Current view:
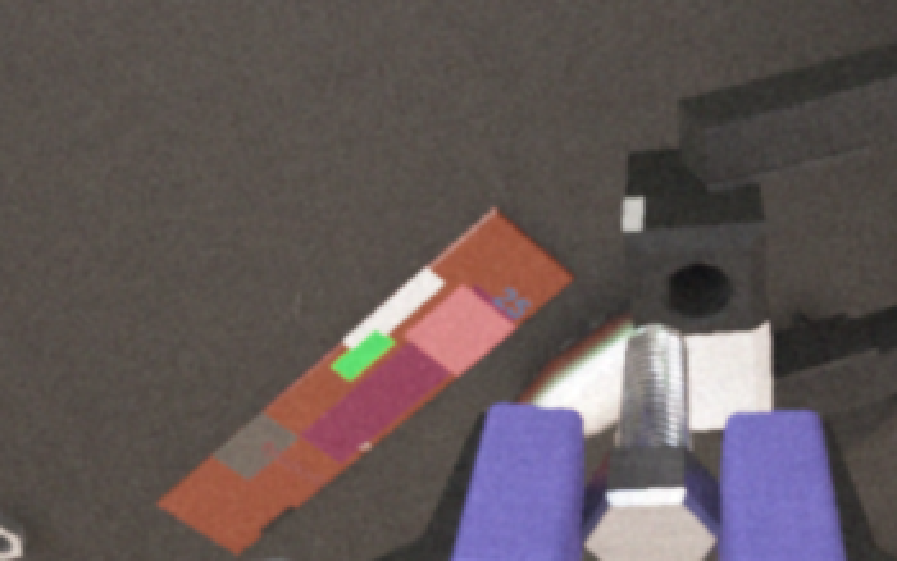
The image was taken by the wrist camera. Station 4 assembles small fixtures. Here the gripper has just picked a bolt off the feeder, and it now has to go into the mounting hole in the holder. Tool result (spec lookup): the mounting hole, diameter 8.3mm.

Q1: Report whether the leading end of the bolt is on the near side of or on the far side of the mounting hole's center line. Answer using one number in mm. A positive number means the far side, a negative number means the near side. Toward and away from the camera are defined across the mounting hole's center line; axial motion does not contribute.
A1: 2

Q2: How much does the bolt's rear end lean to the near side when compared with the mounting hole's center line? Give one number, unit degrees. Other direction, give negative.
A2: 0.1

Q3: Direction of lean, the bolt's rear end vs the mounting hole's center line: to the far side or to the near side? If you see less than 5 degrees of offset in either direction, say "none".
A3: none

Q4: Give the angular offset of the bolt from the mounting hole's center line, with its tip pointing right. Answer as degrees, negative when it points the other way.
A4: 0.0
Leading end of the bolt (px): (656, 350)
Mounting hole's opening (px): (699, 293)
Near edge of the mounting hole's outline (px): (699, 265)
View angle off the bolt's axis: 36.6 degrees
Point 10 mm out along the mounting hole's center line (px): (700, 341)
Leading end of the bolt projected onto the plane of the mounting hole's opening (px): (657, 307)
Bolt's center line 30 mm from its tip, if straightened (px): (650, 532)
